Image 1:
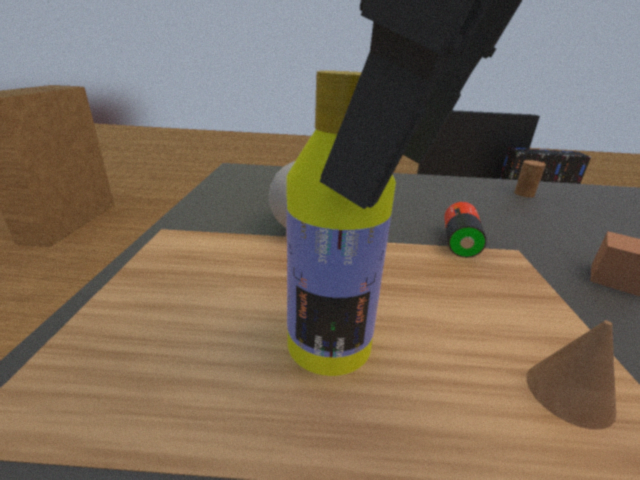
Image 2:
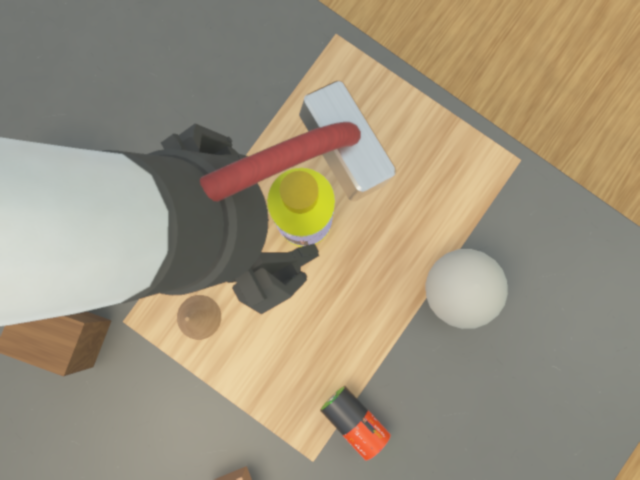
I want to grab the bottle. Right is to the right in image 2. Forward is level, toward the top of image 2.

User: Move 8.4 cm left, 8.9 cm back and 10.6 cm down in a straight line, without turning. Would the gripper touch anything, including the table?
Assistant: No
